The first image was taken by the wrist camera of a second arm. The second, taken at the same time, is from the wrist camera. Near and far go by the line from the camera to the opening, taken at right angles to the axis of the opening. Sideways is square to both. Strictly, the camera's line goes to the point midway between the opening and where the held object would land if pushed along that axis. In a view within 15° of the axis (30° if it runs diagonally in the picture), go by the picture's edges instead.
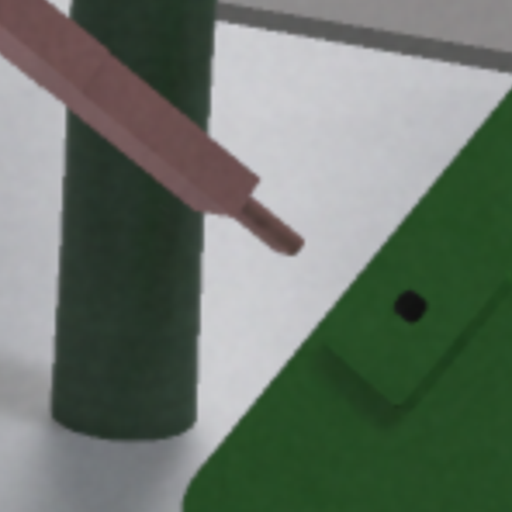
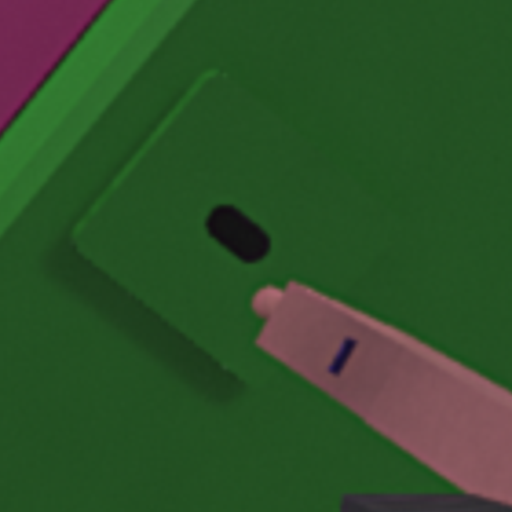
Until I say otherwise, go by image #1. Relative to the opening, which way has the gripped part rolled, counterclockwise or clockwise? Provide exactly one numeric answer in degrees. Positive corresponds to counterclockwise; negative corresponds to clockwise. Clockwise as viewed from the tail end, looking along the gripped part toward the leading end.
13
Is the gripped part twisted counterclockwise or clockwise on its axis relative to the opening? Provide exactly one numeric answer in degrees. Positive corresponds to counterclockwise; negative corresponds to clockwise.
13
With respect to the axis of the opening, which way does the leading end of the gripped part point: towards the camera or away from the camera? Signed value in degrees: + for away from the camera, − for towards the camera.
-2
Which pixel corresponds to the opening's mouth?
(410, 306)
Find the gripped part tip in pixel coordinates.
(290, 246)
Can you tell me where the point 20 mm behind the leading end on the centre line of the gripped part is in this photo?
(136, 120)
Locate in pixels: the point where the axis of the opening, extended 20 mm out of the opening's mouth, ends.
(266, 187)
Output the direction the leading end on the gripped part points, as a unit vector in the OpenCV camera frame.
[0.75, 0.60, 0.28]
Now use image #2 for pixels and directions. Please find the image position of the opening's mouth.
(238, 233)
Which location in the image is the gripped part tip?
(285, 310)
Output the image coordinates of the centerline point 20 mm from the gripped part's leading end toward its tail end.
(404, 384)
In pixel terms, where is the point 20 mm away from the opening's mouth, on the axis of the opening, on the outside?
(347, 296)
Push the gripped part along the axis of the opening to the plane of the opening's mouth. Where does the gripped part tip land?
(213, 264)
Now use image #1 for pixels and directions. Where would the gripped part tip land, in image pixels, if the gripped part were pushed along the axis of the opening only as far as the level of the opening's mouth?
(392, 329)
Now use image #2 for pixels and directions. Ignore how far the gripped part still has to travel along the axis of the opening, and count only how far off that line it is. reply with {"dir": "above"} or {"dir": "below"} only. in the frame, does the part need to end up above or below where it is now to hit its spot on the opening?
{"dir": "above"}
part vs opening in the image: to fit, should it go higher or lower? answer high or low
high
